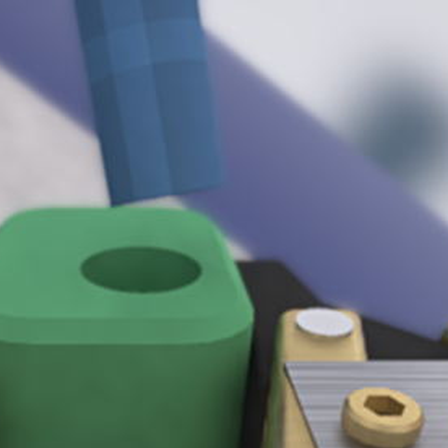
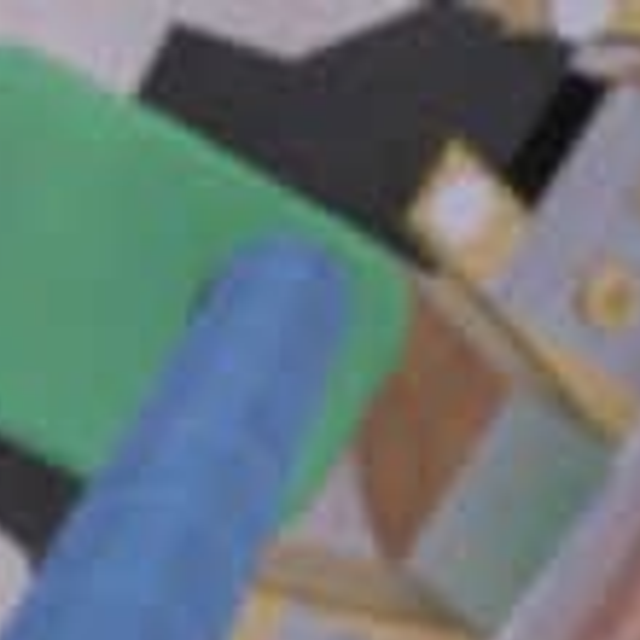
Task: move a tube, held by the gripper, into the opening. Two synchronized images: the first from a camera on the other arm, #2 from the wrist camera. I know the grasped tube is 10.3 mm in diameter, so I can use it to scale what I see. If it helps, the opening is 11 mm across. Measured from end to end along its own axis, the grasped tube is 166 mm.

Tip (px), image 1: [167, 196]
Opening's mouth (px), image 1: [140, 268]
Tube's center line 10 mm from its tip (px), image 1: [147, 76]
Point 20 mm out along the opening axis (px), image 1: [147, 22]
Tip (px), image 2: [280, 310]
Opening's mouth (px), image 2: [256, 331]
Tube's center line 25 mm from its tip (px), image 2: [242, 388]
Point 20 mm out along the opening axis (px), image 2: [333, 388]
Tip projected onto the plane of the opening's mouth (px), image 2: [257, 295]
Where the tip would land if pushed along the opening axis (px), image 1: [164, 262]
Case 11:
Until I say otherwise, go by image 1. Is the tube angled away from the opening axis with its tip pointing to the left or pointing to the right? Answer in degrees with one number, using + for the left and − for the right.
-11.8
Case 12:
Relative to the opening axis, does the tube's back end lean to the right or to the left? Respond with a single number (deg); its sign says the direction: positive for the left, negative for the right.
11.8
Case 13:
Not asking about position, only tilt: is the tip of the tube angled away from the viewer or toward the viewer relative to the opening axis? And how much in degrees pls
17.9° toward
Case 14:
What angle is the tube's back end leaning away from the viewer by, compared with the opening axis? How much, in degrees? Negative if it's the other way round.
17.9
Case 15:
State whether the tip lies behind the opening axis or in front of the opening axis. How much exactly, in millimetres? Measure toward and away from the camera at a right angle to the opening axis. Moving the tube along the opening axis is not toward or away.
1.5 mm behind
